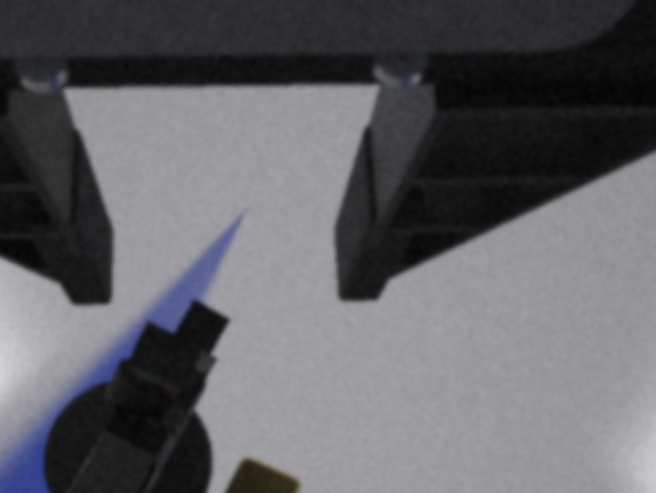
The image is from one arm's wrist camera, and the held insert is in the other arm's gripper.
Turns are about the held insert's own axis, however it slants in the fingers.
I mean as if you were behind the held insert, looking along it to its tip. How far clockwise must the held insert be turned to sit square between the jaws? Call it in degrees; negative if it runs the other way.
-4.5
